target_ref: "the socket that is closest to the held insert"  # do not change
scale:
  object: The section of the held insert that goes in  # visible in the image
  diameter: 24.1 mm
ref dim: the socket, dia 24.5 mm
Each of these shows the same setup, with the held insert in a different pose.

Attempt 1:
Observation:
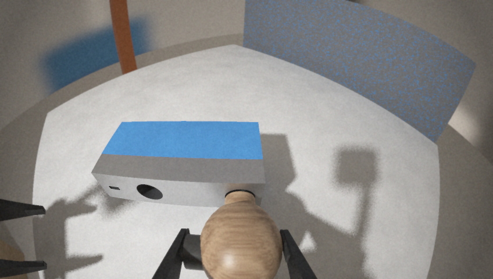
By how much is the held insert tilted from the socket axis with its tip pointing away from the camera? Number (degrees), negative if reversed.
0
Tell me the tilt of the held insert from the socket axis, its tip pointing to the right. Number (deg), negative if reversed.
0
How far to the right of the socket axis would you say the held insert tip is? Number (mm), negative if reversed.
0.0
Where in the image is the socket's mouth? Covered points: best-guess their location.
(239, 197)

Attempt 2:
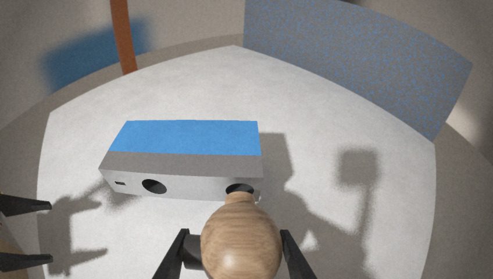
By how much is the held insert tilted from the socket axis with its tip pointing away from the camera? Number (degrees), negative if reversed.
0
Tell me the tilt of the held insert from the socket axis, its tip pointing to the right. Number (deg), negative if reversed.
0
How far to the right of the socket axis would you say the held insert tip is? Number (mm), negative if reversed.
0.1
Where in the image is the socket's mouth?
(239, 191)

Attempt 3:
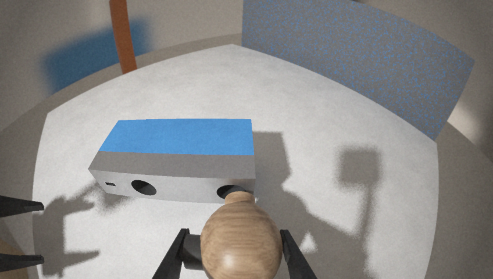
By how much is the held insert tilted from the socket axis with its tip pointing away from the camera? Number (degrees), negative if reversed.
0
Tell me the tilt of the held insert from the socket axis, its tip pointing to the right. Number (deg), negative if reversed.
0
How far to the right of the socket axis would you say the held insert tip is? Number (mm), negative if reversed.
6.9
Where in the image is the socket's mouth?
(231, 193)

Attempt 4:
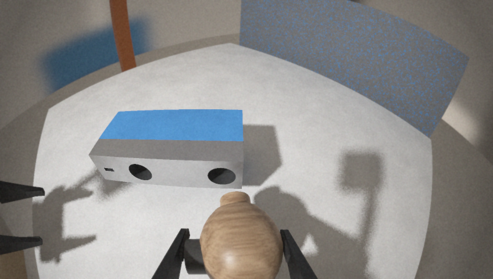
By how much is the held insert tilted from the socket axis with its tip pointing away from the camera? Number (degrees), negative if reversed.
0
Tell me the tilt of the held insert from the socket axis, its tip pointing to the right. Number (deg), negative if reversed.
-6
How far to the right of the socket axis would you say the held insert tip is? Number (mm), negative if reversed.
11.6
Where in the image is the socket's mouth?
(221, 176)

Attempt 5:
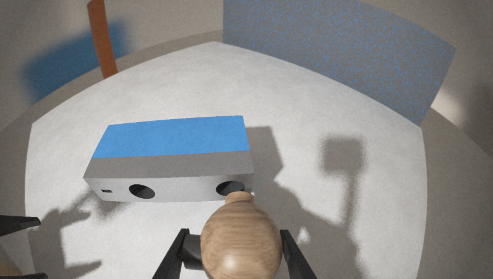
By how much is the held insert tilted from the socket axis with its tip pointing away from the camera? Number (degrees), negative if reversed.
1
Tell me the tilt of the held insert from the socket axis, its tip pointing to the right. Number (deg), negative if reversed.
6
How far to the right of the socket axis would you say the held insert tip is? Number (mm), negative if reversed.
6.7
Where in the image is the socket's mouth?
(230, 189)

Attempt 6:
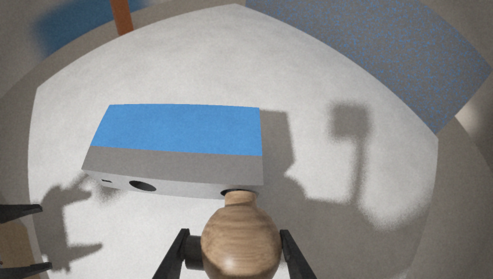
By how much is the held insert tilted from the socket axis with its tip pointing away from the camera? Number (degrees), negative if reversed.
-1
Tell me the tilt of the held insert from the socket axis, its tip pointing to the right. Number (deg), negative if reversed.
0
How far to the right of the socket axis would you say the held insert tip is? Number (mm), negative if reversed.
3.6
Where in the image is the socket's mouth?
(236, 193)

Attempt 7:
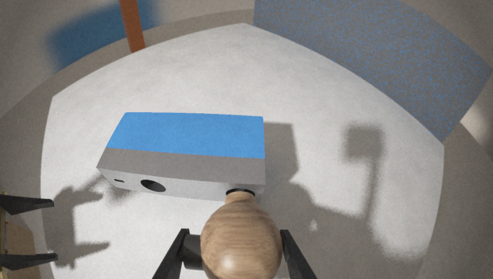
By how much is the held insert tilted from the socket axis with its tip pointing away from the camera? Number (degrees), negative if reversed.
8
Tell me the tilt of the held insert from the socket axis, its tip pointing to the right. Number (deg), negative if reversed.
-3
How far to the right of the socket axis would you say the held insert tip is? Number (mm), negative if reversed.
-0.2
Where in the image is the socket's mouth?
(240, 194)

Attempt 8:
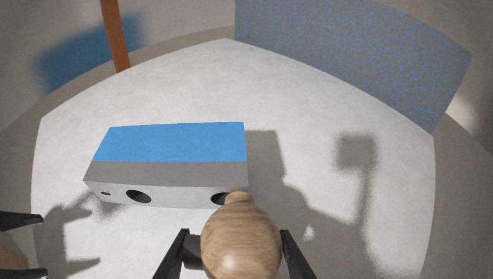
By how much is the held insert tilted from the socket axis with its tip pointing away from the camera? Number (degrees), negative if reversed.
2
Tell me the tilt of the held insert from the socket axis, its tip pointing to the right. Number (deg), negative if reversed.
2
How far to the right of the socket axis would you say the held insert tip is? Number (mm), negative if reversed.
11.8
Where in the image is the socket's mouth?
(225, 199)
